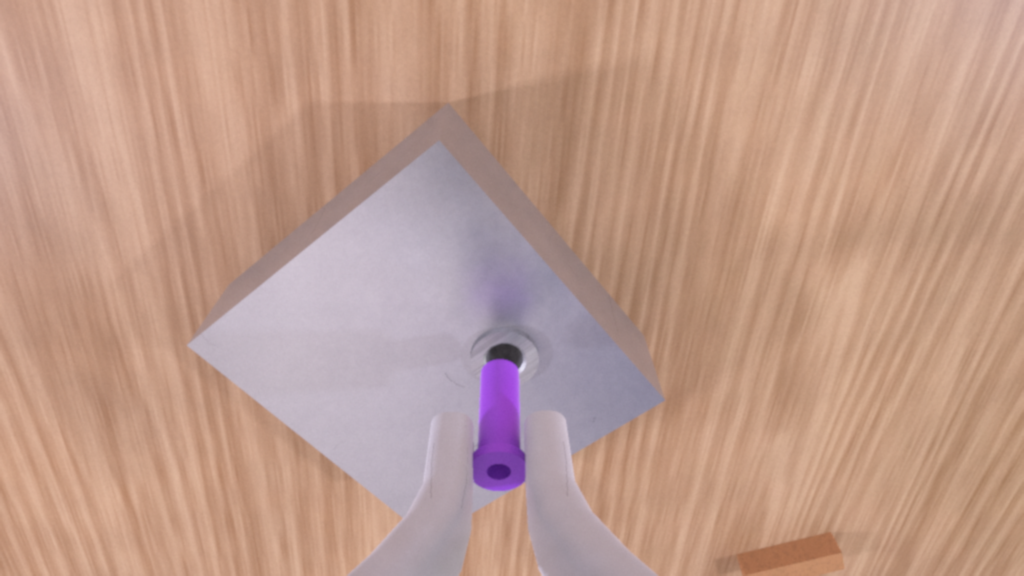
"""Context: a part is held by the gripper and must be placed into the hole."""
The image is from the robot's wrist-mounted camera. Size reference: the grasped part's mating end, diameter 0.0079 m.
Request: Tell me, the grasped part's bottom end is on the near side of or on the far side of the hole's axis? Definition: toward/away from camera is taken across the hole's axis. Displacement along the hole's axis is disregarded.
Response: near side

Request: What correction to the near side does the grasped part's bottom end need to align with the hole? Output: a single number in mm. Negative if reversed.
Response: -3

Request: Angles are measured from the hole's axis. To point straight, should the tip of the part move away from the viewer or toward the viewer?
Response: away

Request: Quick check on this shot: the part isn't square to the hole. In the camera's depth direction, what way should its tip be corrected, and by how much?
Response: Away from the camera, 6.1°

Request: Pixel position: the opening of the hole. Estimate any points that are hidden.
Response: [504, 360]

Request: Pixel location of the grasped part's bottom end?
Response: [500, 373]

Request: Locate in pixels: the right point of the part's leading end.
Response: [519, 373]

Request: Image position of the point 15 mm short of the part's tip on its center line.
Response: [499, 427]

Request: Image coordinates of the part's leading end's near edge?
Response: [499, 359]

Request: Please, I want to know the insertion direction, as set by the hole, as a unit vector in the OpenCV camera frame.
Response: [-0.01, -0.50, 0.87]

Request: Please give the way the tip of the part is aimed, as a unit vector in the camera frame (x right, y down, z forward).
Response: [0.00, -0.59, 0.81]

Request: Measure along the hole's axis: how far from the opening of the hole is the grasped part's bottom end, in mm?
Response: 9 mm

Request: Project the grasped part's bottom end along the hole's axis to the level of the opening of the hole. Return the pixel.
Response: [499, 348]
